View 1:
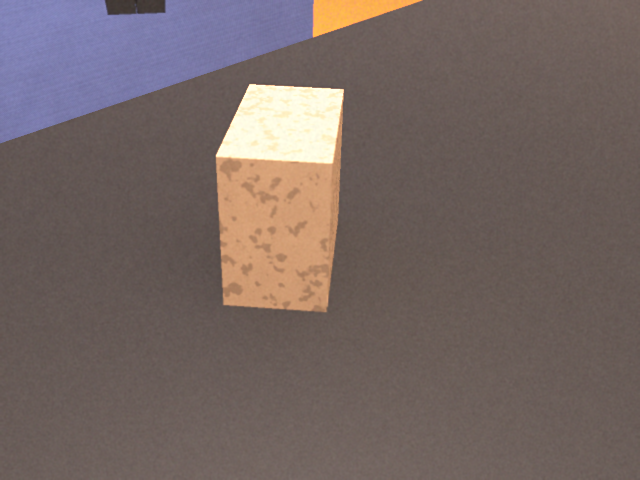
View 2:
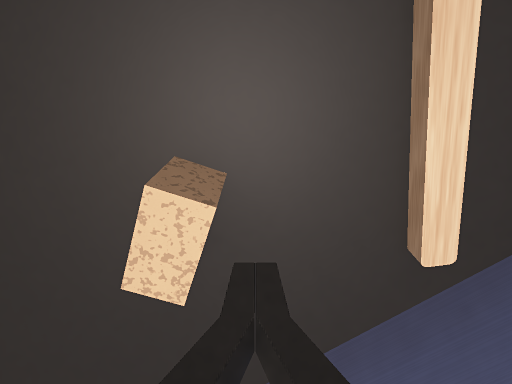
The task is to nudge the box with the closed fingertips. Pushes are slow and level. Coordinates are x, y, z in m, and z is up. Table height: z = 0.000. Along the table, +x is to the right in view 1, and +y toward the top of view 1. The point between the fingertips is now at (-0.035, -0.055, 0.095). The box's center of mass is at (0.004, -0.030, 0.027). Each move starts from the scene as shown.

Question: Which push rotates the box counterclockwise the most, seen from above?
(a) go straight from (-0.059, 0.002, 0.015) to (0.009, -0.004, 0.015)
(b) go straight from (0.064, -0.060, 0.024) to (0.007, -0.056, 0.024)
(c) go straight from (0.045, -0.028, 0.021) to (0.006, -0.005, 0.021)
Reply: (c)

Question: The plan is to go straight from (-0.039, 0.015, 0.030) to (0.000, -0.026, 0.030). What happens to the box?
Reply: It slides, and turns clockwise by about 25° (seen from above).

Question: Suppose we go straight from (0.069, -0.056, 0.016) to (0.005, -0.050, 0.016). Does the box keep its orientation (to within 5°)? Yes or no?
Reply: No
